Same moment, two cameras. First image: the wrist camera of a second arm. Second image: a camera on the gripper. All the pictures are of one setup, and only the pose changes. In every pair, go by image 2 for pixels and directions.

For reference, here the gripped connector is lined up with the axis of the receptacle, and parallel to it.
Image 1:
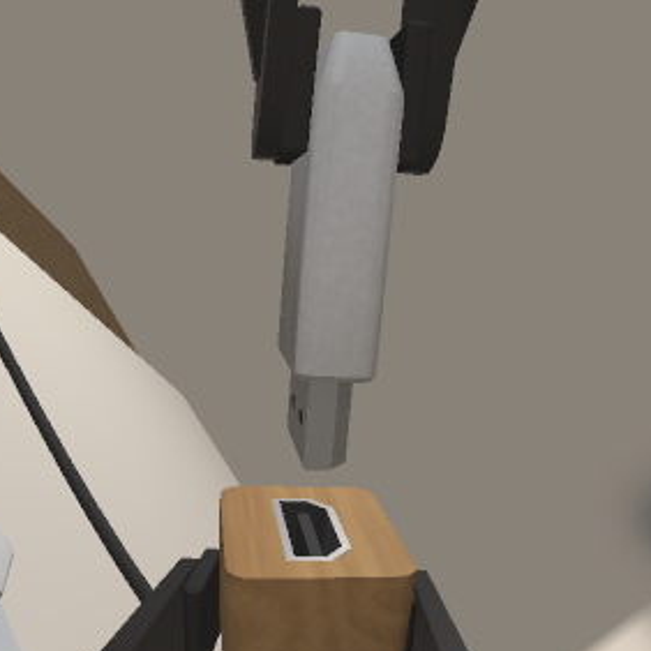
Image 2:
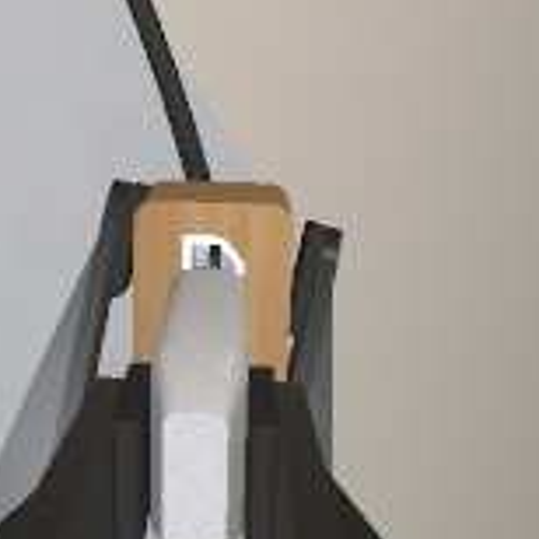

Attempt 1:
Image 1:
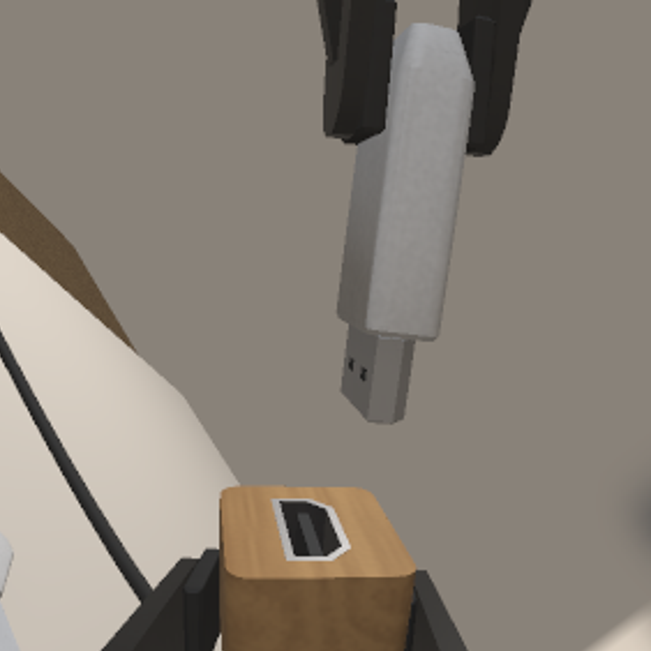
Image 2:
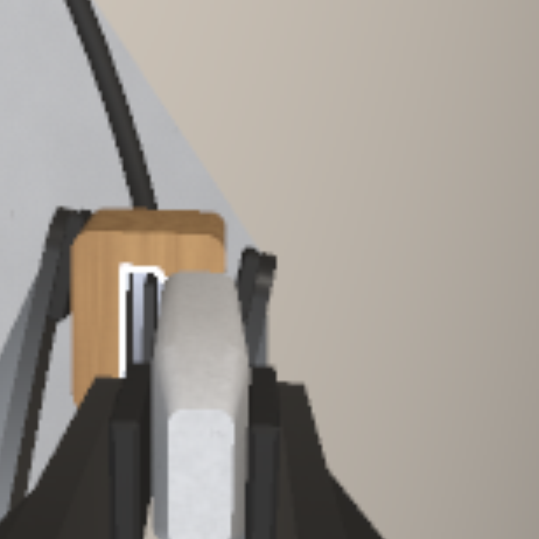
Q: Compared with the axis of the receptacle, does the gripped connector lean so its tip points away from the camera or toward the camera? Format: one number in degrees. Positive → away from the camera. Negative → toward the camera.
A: +1
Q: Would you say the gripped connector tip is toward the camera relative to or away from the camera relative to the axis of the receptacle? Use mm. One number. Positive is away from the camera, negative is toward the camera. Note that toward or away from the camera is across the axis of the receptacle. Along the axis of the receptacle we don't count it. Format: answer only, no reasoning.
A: -5
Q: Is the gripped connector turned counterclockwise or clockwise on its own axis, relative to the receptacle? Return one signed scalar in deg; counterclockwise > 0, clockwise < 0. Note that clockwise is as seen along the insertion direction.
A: 0
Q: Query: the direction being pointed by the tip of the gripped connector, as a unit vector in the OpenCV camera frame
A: [-0.08, -0.29, 0.95]

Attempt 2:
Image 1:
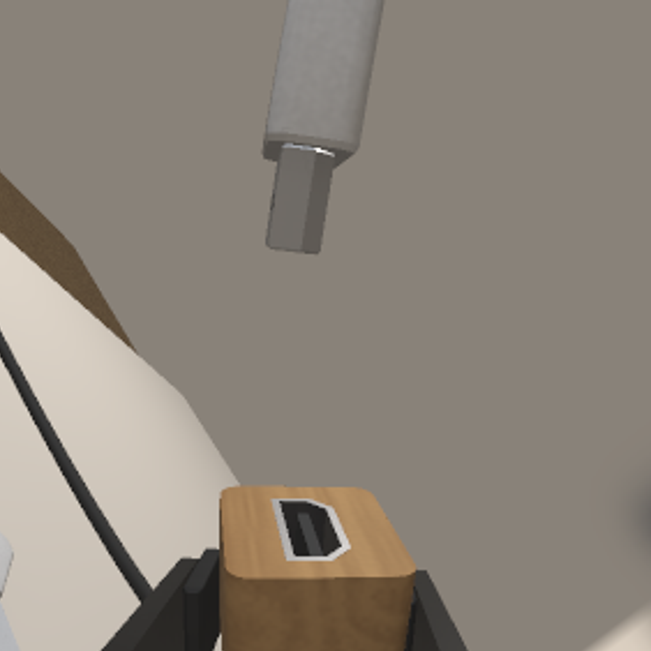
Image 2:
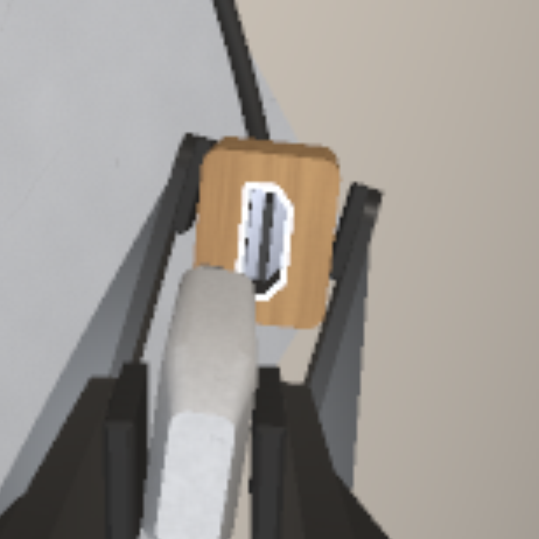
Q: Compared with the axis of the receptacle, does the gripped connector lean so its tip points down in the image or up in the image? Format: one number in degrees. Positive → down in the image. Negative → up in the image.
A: 0
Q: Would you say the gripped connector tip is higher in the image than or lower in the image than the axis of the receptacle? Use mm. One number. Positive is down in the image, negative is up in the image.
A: +3
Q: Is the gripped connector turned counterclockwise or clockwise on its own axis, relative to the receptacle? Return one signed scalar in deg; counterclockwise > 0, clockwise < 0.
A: -3
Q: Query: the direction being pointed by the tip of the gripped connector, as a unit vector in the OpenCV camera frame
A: [-0.04, -0.31, 0.95]

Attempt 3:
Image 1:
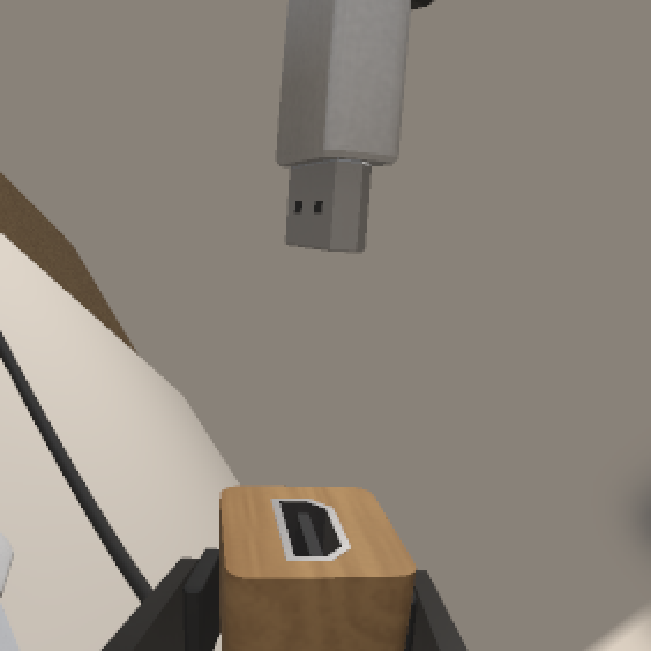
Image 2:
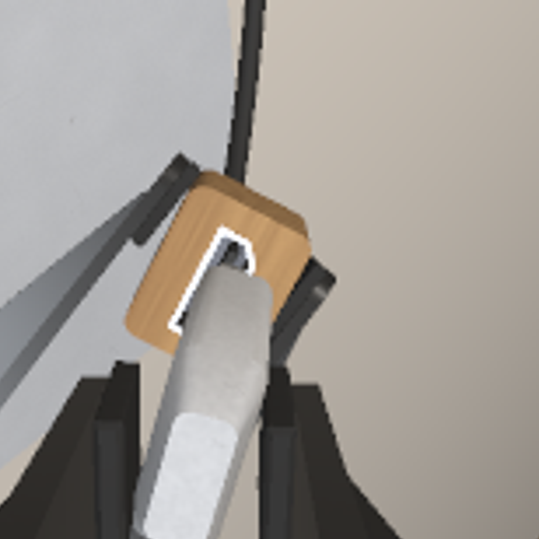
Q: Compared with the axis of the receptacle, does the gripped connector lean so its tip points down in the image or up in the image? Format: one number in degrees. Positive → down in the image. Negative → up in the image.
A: 0
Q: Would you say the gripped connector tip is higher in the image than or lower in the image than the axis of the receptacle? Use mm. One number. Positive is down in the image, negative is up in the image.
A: -4
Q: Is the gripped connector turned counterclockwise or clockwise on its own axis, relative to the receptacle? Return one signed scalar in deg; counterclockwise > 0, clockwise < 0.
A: +11
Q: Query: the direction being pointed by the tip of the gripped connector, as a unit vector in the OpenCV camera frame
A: [0.00, -0.31, 0.95]

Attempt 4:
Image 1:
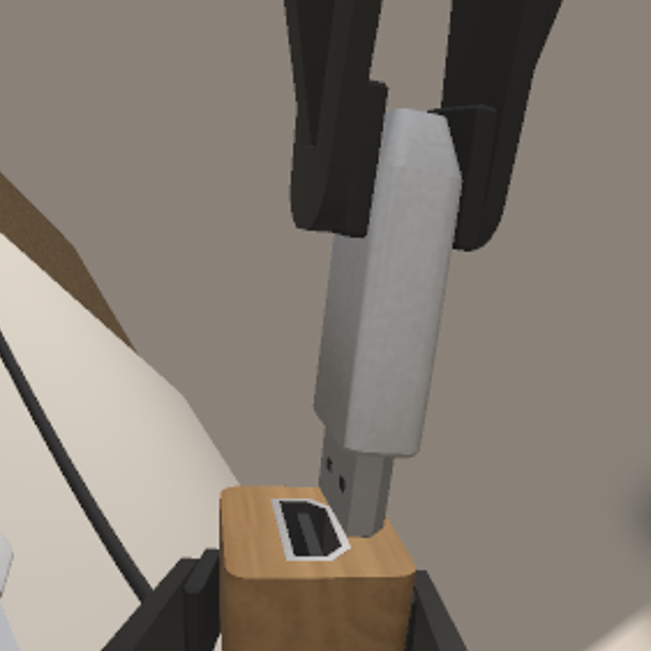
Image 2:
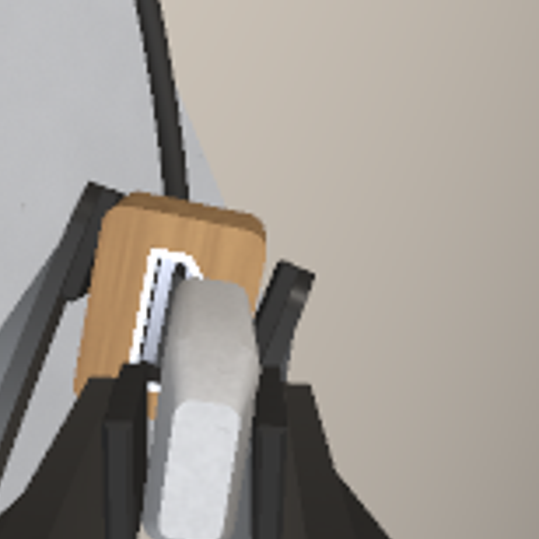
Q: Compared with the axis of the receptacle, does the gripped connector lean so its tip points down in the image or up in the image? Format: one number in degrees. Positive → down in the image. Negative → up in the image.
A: 0
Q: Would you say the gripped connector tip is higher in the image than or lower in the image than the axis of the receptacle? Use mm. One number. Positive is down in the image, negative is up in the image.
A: +2
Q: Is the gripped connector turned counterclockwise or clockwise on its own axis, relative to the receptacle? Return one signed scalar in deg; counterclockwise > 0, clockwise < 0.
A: +3
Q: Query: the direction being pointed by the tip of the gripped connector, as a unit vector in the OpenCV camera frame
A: [-0.07, -0.25, 0.97]

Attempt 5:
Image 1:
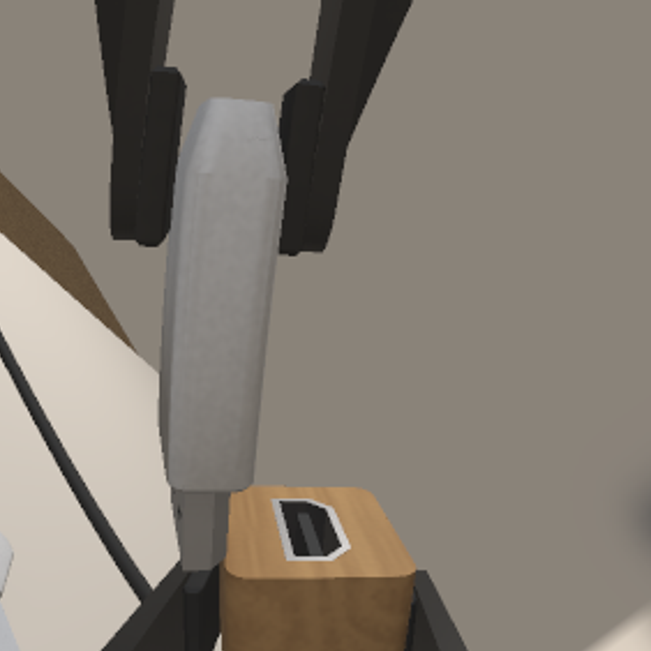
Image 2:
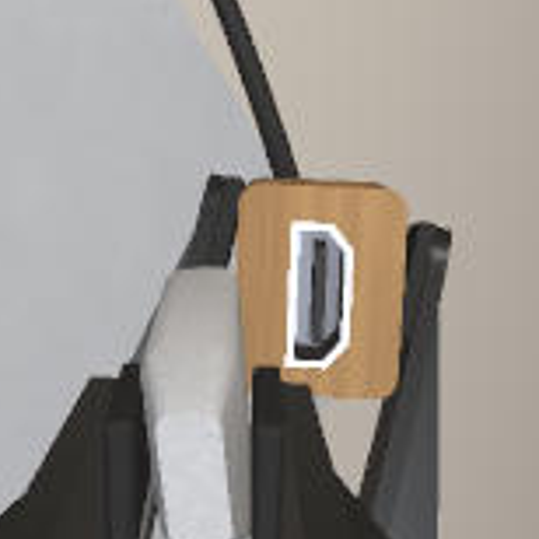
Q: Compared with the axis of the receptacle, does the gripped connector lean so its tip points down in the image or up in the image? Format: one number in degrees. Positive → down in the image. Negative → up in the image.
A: -6
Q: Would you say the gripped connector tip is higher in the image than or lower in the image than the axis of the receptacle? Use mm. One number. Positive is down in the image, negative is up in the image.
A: +3
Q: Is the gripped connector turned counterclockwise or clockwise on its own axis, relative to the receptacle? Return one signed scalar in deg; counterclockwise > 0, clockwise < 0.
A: +7
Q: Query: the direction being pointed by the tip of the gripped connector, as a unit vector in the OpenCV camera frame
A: [-0.04, -0.31, 0.95]
